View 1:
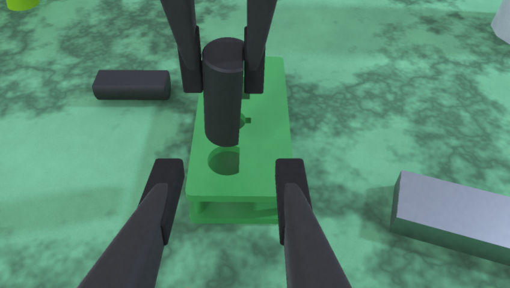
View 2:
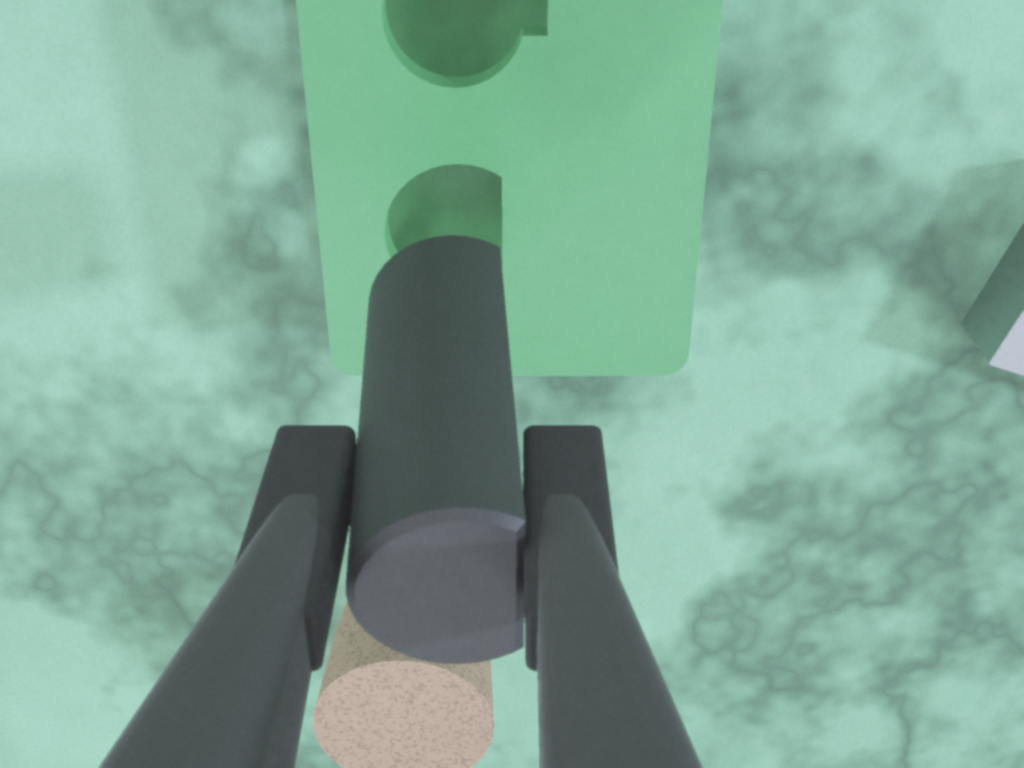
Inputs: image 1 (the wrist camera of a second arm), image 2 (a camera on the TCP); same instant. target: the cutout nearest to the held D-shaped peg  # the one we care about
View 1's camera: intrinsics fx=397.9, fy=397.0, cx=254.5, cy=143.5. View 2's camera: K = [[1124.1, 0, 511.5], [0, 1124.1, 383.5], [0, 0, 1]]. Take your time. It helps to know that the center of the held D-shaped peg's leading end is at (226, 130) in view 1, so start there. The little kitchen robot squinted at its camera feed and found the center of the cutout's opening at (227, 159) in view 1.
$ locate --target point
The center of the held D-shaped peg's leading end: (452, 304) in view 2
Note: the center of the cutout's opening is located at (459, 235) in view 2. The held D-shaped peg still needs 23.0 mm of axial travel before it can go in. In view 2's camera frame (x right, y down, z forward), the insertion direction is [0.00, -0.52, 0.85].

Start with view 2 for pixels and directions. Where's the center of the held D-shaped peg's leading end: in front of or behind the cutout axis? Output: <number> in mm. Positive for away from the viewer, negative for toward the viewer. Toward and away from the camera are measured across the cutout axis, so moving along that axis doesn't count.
-0.1
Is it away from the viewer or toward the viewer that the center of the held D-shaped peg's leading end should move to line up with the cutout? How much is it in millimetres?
Away, 0.1 mm
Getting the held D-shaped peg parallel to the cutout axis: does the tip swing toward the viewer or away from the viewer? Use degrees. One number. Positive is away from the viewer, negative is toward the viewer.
6
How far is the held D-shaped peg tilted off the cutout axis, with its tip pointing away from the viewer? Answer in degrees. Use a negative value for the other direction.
-6
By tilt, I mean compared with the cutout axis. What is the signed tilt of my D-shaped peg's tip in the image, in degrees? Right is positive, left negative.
-4°
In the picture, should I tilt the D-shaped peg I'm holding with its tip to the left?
No
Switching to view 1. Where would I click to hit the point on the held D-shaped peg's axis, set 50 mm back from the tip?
(228, 57)
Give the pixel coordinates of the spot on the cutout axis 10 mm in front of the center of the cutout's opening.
(227, 147)
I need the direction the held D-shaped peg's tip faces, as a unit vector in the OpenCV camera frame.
[-0.08, 0.60, 0.79]
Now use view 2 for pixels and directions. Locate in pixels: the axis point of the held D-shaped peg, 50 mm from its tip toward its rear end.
(459, 578)
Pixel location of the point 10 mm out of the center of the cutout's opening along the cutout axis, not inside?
(456, 263)
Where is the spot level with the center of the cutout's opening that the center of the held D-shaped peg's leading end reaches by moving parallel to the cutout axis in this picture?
(459, 234)
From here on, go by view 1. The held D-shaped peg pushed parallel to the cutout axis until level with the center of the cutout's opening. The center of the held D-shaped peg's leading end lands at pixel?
(227, 159)
